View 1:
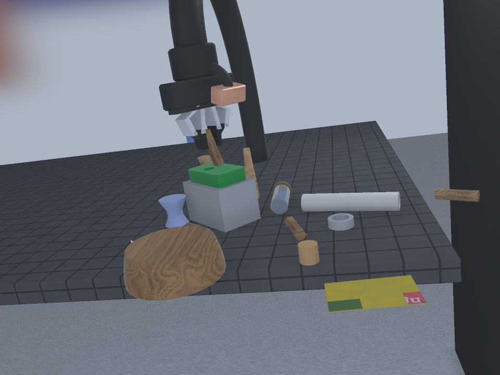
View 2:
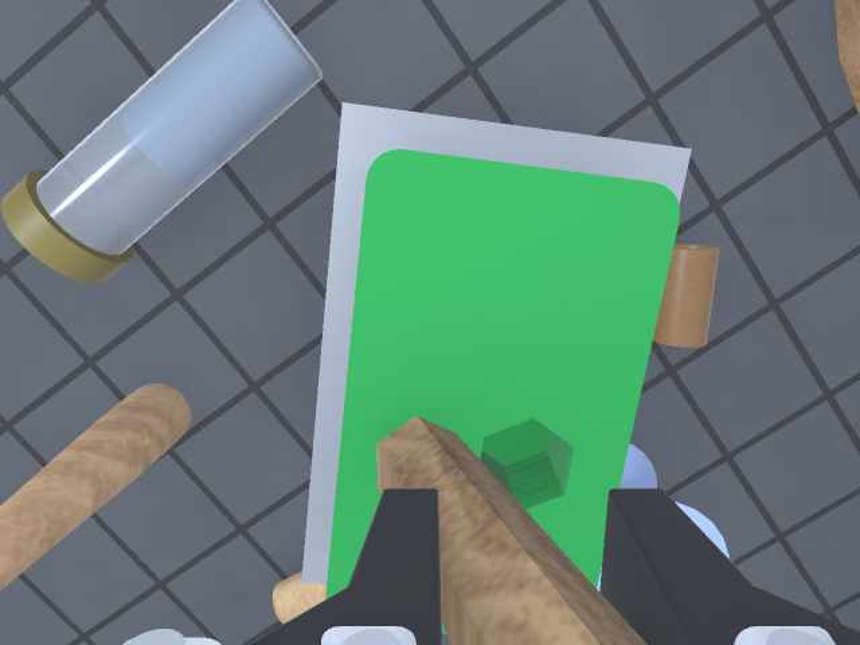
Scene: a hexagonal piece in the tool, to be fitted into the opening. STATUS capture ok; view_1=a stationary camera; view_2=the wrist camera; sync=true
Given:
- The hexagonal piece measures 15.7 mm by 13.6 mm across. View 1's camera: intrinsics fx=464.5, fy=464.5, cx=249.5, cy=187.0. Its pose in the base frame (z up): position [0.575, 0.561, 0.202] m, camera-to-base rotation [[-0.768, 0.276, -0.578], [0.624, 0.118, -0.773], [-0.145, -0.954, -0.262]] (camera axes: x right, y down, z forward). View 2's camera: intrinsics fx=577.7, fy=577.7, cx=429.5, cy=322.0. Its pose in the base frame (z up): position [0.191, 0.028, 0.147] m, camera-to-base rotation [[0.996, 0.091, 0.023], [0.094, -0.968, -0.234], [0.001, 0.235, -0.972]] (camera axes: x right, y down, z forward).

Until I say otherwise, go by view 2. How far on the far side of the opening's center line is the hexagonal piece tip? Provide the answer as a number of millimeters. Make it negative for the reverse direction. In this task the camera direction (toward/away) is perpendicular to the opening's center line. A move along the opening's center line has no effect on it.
-5.9
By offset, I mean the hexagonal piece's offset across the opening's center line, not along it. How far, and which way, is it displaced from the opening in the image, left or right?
18.0 mm left
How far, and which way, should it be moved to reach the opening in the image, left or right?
18.0 mm right
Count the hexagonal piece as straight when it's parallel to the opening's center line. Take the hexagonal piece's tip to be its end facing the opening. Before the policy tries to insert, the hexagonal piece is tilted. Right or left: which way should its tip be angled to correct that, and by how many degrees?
Right, 18 degrees
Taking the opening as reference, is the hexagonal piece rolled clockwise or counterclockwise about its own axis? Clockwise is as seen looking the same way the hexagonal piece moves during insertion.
Counterclockwise
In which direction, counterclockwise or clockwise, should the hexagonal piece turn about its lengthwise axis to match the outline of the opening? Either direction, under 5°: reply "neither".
Clockwise
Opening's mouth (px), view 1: (208, 168)
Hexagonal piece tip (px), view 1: (219, 163)
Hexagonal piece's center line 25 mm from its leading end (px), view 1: (212, 149)
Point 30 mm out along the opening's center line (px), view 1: (205, 149)
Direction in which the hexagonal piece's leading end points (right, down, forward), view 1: [0.34, 0.82, 0.46]
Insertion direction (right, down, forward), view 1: [0.14, 0.95, 0.26]
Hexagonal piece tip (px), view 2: (417, 459)
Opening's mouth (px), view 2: (525, 466)
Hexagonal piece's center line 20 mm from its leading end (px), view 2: (459, 523)
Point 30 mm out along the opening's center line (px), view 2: (563, 581)
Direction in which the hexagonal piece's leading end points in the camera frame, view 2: [-0.31, -0.21, 0.93]
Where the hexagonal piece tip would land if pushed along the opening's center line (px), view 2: (417, 450)
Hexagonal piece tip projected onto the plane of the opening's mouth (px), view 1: (219, 165)
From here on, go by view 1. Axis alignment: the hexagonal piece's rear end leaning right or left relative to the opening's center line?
Left
